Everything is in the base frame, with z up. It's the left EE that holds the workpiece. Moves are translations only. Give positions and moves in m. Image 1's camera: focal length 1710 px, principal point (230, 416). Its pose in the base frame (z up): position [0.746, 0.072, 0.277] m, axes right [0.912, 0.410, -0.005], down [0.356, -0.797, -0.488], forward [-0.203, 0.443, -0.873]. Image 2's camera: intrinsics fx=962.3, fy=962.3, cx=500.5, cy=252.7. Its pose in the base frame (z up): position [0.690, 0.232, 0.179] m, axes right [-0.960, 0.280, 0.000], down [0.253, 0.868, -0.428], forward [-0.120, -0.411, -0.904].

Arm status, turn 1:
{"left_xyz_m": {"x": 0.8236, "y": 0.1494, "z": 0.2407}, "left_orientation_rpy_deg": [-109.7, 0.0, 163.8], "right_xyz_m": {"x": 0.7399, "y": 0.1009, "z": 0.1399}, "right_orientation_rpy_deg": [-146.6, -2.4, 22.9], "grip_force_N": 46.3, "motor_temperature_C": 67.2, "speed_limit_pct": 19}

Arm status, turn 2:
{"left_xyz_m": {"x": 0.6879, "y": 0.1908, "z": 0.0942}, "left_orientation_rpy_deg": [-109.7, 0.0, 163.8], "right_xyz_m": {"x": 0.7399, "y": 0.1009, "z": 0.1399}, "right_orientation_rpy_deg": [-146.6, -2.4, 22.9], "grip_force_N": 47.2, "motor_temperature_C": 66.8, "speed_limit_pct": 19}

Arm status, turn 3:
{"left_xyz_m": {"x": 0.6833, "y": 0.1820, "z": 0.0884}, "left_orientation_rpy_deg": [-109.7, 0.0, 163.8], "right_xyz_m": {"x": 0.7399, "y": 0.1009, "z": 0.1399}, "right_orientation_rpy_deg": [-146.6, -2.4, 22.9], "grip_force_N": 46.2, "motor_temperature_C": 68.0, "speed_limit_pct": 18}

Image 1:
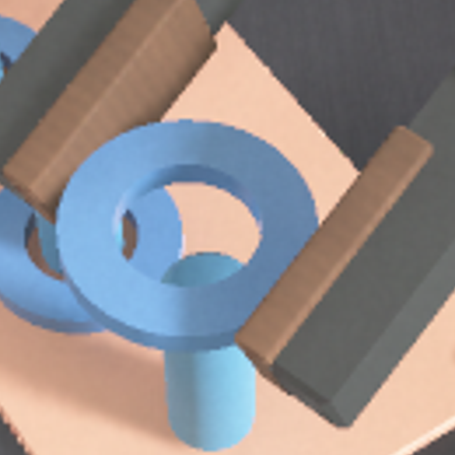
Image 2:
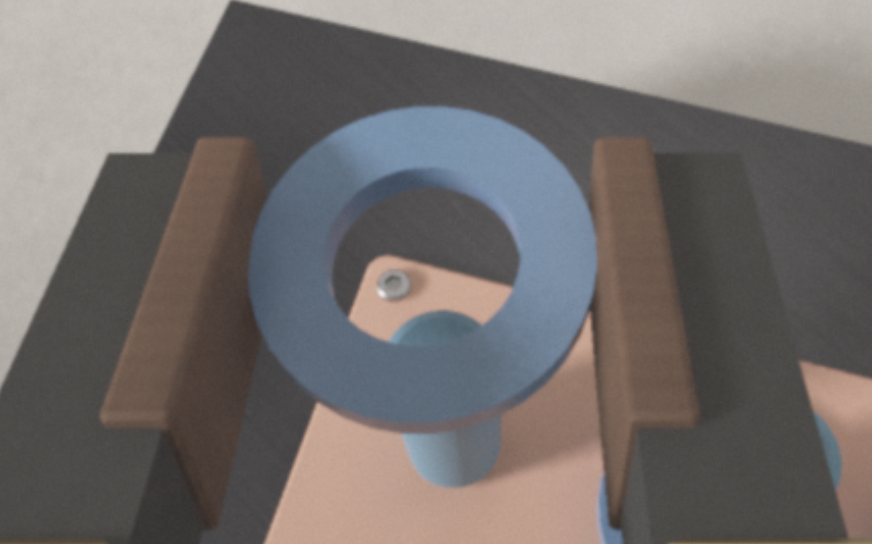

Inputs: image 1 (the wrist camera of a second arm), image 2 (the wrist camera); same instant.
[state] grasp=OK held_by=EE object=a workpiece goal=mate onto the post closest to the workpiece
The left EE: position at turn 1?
{"x": 0.8236, "y": 0.1494, "z": 0.2407}
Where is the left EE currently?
{"x": 0.6833, "y": 0.1820, "z": 0.0884}
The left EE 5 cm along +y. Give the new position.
{"x": 0.6833, "y": 0.2320, "z": 0.0884}
